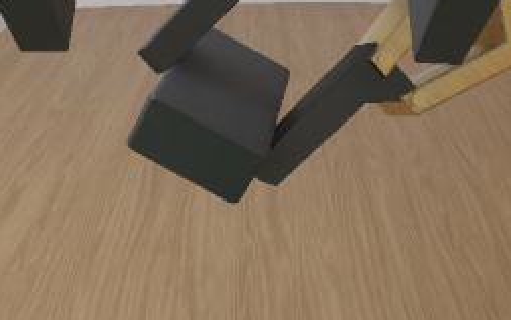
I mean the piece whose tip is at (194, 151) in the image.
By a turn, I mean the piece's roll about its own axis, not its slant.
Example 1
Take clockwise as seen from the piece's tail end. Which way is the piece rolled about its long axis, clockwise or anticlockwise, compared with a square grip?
Clockwise

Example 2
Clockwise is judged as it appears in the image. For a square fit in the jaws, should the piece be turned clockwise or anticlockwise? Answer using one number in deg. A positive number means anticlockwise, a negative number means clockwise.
-19

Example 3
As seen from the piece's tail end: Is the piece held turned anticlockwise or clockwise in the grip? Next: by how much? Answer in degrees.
19 degrees clockwise

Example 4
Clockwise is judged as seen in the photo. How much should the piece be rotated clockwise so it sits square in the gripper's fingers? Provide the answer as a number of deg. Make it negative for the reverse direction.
19
